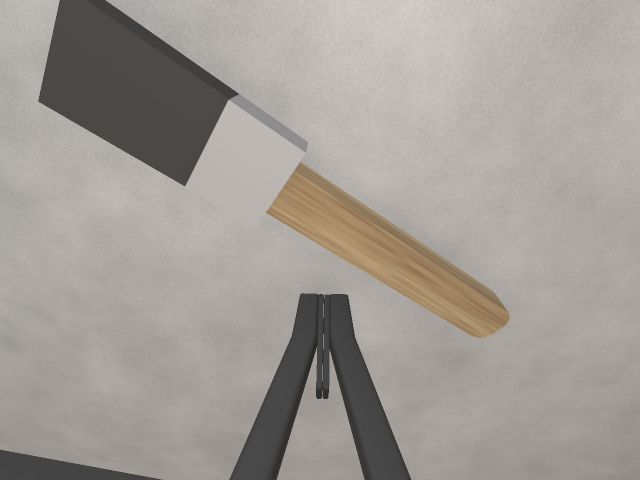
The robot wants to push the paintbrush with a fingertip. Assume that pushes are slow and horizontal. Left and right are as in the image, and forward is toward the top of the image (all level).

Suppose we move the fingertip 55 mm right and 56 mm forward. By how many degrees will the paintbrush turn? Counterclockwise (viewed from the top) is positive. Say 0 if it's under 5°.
35

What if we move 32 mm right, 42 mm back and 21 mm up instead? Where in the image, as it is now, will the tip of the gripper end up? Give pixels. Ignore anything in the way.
(397, 410)

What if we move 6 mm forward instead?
(323, 290)

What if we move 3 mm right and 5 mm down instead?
(331, 293)

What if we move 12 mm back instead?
(323, 322)

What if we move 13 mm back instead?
(323, 323)
